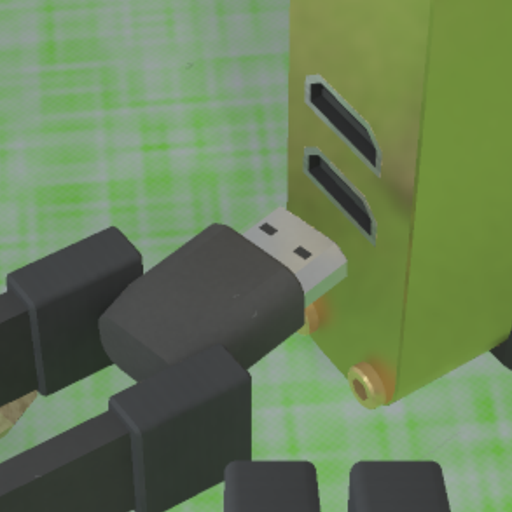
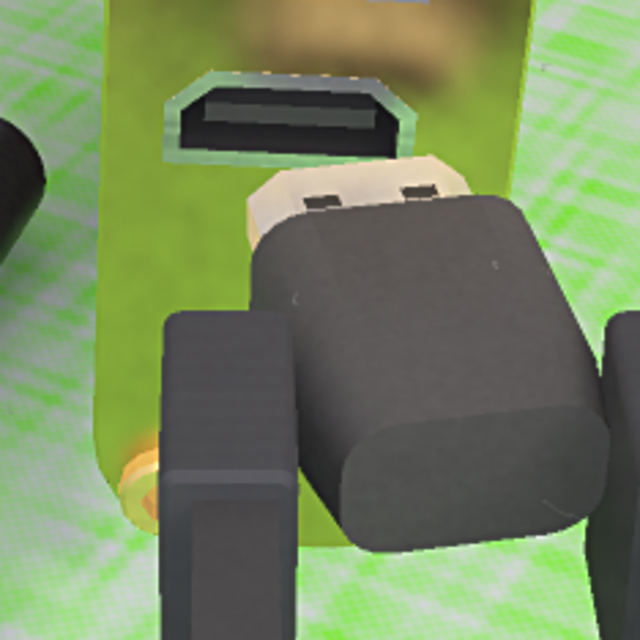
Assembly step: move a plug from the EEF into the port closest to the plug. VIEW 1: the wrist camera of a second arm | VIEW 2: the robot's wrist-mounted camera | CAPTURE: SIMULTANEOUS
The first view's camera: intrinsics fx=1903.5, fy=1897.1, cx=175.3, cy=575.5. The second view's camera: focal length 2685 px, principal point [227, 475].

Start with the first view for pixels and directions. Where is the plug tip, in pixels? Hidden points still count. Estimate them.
[309, 235]

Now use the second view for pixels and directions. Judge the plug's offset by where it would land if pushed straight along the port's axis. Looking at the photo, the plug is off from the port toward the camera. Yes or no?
No

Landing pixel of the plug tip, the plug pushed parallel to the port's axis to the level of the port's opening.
[350, 129]

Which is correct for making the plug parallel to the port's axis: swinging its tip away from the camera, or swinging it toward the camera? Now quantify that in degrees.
1 deg away

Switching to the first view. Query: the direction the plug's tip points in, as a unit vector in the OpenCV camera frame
[0.73, -0.59, 0.34]

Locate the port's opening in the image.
[339, 190]

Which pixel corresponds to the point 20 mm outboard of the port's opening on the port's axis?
[211, 255]

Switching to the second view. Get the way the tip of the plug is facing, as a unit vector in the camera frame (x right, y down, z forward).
[-0.19, -0.61, 0.77]

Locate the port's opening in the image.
[290, 121]

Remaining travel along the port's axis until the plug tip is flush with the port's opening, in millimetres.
7.6 mm

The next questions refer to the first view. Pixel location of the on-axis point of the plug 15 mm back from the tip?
[225, 298]

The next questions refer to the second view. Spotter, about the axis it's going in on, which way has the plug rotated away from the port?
Counterclockwise

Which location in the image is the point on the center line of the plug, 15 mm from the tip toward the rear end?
[411, 326]

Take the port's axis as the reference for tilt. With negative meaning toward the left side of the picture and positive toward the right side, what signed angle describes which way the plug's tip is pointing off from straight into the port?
-11°

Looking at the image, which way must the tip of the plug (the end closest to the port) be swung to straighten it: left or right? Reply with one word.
right

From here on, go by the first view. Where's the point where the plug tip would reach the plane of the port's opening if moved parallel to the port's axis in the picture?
[357, 211]

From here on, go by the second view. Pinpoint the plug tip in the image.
[354, 191]

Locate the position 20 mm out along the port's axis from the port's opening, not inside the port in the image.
[295, 294]

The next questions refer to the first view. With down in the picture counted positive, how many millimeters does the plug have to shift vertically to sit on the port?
-3.4 mm

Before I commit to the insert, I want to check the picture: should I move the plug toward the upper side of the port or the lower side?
Move it toward the upper side in the picture.
